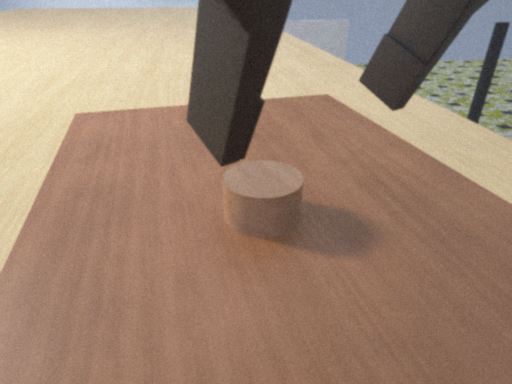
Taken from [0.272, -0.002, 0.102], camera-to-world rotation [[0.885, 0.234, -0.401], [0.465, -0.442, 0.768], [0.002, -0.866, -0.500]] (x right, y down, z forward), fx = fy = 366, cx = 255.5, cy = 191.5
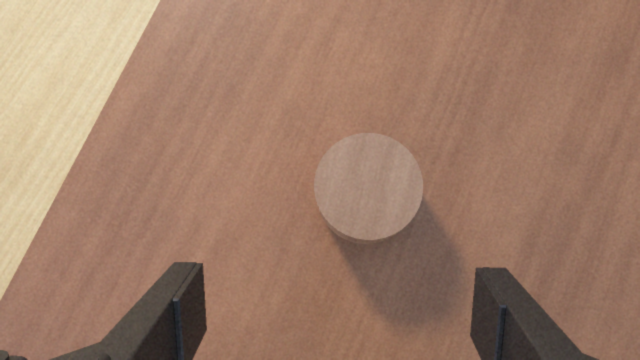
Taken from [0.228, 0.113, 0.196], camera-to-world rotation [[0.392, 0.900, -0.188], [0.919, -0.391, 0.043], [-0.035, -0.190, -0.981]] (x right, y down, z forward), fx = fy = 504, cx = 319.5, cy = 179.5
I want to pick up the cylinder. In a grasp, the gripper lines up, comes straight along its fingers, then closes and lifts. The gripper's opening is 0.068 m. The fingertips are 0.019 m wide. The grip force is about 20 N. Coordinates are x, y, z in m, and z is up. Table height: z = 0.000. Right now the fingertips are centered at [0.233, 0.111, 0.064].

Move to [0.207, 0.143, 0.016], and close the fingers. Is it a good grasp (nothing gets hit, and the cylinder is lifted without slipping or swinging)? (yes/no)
yes

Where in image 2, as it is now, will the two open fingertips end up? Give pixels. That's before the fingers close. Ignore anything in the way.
[294, 187] and [484, 189]

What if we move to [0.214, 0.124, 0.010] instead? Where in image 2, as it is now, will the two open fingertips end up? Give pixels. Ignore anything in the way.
[256, 227] and [442, 230]

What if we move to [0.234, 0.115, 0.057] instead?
[226, 293] and [480, 298]

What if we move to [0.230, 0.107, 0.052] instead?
[197, 288] and [441, 293]
